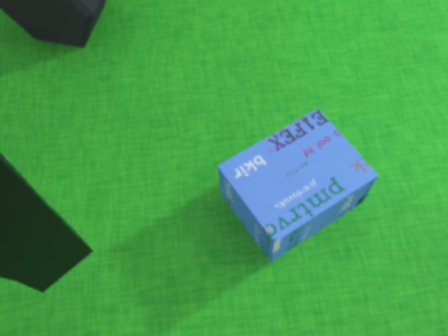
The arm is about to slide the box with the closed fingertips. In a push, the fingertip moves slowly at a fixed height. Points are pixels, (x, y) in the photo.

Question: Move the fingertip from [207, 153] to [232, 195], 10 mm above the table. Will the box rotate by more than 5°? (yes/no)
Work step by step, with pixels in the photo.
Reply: In the photo, it goes mostly down.
The center of mass is at [294, 185]. Projected to the push's height, it's at [293, 189].
The push's line passes left of the center of mass.
Pushing down, left of the center of mass, turns it counterclockwise.
Answer: yes
